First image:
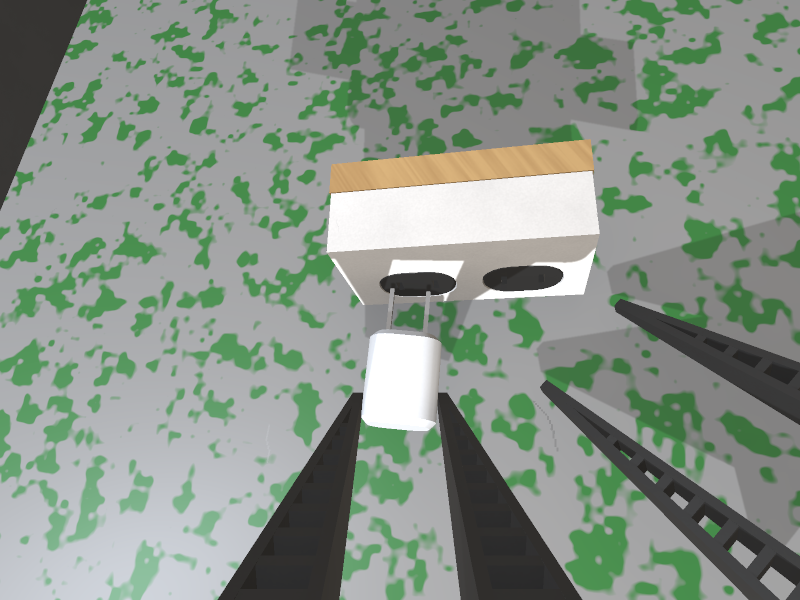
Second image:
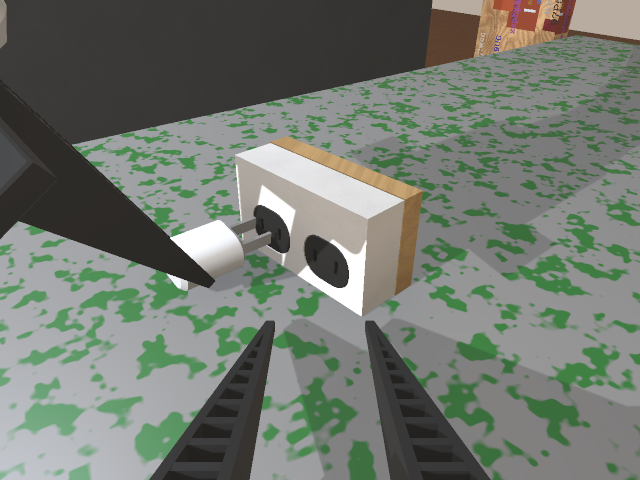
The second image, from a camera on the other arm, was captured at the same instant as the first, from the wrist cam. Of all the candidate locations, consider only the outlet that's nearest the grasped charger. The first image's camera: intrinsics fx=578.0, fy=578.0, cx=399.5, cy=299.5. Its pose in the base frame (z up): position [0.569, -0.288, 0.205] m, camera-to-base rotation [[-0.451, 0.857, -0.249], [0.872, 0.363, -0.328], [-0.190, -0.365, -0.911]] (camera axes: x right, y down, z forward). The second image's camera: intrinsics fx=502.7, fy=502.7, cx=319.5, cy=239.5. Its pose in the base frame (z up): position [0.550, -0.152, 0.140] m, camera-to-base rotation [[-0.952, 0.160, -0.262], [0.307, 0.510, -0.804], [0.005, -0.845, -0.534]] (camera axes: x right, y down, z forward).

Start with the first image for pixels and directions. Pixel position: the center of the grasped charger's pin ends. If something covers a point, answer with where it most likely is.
(410, 292)
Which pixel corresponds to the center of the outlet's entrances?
(418, 285)
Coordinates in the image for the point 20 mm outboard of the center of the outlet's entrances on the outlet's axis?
(417, 338)
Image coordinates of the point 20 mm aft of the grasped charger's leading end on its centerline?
(405, 346)
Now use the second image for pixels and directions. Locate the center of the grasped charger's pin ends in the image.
(263, 229)
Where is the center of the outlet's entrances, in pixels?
(270, 229)
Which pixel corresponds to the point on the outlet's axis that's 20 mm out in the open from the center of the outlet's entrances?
(236, 245)
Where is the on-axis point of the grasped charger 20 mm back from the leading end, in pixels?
(226, 244)
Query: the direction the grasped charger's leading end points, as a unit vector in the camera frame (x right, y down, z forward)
[0.77, -0.35, 0.53]
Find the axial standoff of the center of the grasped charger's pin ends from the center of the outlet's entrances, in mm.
3
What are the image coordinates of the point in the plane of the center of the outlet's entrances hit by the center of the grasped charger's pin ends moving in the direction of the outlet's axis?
(267, 227)
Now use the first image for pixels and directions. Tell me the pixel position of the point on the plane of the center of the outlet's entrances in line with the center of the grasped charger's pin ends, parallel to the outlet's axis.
(410, 285)
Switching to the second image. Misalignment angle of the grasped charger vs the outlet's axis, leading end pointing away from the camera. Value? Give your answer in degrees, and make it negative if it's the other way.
-4
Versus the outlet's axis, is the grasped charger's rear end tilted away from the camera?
Yes
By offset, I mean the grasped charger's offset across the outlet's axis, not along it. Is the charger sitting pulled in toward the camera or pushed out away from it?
Pushed out away from the camera, 2 mm.
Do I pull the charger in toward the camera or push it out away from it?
Pull it in toward the camera, 2 mm.
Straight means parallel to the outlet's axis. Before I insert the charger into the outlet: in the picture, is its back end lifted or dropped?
Lifted
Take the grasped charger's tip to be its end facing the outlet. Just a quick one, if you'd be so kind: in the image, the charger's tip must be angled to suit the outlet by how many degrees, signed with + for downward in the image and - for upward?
-2°
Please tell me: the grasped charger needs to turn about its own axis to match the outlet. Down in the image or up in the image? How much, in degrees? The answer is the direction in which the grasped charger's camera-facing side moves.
11° up
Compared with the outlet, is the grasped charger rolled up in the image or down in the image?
Down
